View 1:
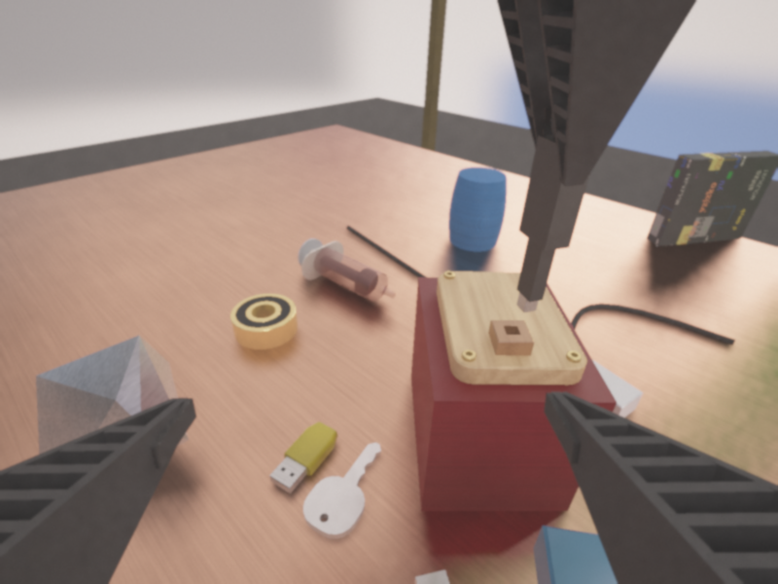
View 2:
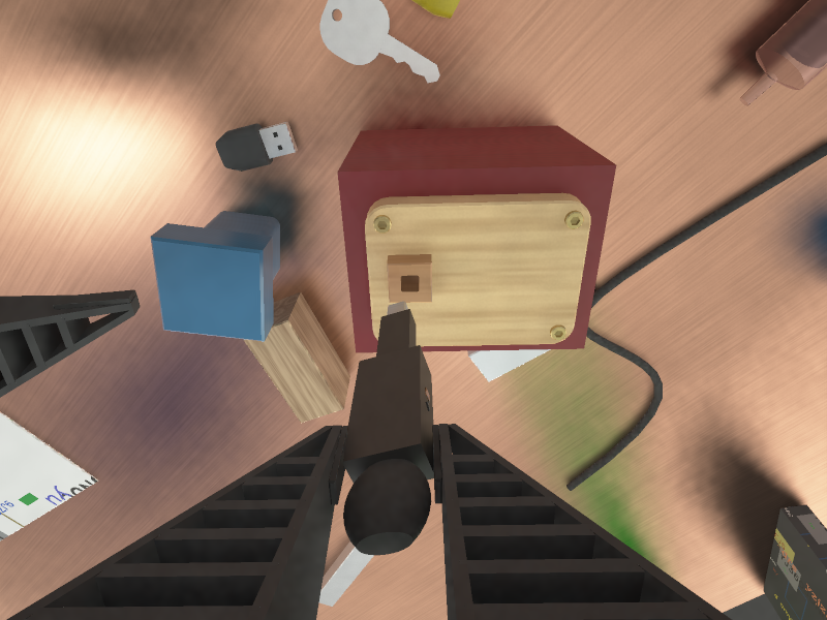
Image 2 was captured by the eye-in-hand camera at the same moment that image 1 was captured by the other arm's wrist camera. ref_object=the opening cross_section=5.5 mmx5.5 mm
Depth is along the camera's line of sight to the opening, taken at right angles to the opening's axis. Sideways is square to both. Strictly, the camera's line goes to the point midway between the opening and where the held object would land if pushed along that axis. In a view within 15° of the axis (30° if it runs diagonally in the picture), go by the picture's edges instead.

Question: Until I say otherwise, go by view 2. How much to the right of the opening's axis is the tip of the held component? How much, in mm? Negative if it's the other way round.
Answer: -3
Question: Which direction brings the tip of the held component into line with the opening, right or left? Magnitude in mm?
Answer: 3 mm right
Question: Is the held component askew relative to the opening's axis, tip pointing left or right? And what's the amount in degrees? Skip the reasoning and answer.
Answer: 0.0°
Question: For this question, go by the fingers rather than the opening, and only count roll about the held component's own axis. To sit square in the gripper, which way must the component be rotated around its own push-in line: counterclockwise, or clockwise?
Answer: It must be rotated clockwise, by 16.6 degrees.
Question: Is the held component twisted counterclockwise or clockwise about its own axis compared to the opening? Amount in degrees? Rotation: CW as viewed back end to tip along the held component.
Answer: 16.6° counterclockwise
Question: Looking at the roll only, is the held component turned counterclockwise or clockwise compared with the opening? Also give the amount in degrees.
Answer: 16.6° counterclockwise
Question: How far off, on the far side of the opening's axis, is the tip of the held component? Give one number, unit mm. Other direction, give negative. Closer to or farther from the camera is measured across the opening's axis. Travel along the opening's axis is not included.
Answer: 2
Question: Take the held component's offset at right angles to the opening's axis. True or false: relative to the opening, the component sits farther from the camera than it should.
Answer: True
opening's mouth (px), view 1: [512, 330]
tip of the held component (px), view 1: [526, 307]
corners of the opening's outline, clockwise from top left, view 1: [503, 325], [517, 325], [521, 335], [506, 334]
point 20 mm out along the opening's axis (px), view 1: [522, 285]
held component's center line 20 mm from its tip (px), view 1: [538, 258]
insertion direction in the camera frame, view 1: [-0.03, 0.83, 0.55]
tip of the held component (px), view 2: [399, 310]
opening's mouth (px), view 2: [410, 283]
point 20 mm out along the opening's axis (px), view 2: [409, 317]
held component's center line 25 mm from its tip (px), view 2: [396, 362]
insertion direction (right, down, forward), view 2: [0.01, -0.49, 0.87]
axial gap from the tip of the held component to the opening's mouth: 13 mm
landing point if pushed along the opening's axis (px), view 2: [400, 289]
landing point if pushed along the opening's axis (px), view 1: [519, 335]
